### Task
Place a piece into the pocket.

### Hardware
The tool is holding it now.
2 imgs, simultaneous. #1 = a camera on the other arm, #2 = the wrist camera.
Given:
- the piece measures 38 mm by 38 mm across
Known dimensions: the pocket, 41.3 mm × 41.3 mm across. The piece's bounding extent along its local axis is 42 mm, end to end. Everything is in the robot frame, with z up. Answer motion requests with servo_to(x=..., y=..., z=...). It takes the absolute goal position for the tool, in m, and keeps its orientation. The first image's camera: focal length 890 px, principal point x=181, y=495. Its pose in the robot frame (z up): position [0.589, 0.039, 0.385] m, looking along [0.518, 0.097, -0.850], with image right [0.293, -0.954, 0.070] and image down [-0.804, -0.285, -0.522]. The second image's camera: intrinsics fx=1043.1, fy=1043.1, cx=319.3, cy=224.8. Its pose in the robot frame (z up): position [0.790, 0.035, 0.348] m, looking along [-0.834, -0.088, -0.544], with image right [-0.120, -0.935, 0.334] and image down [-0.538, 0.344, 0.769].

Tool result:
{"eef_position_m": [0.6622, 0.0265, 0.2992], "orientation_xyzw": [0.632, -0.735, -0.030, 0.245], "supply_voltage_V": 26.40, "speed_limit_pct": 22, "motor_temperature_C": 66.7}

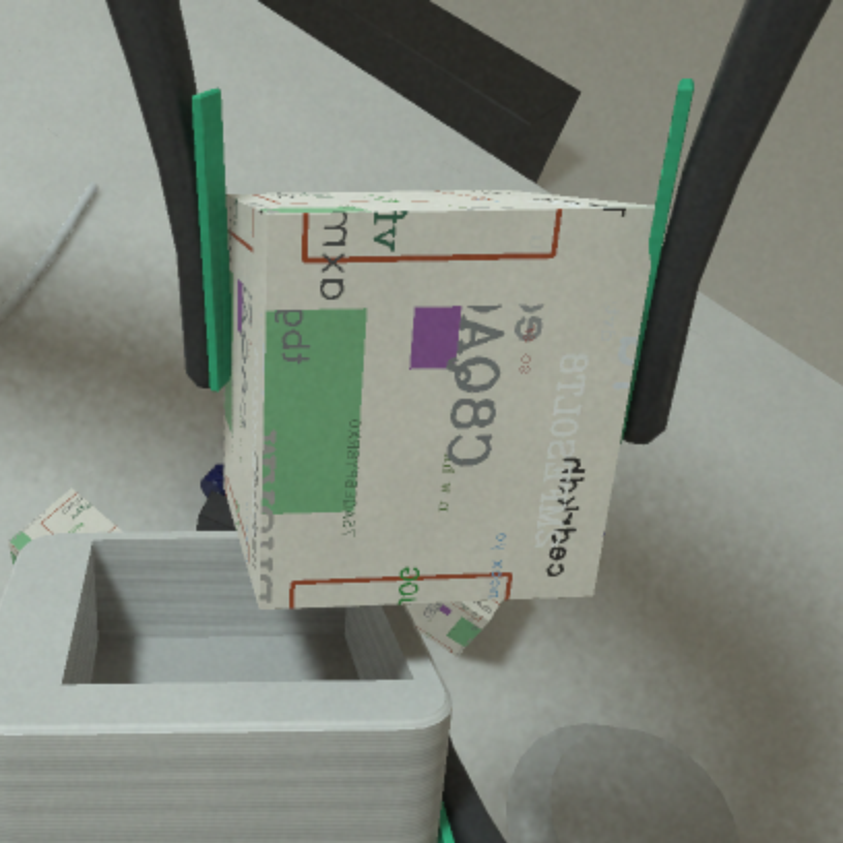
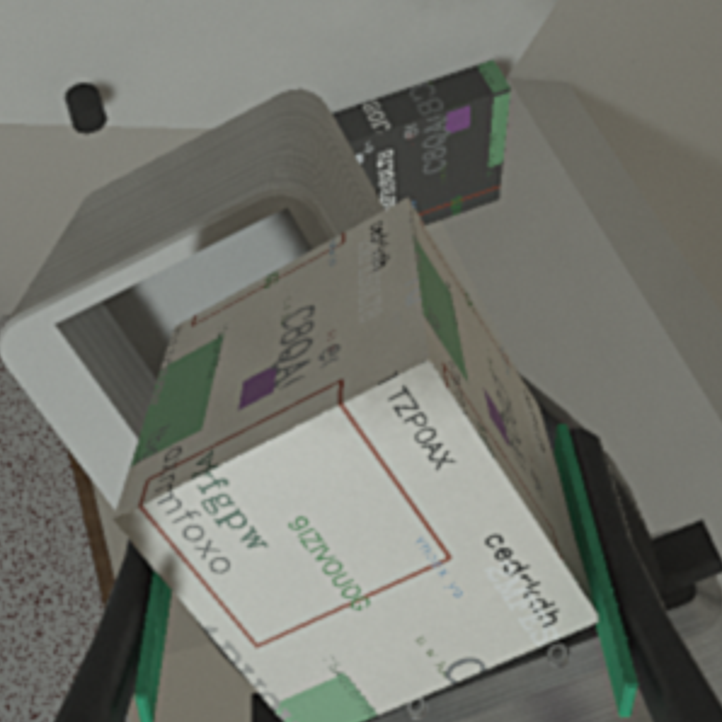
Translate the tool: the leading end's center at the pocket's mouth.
servo_to(x=0.6520, y=0.0435, z=0.2881)
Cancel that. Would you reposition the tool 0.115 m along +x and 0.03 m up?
servo_to(x=0.7772, y=0.0265, z=0.3292)
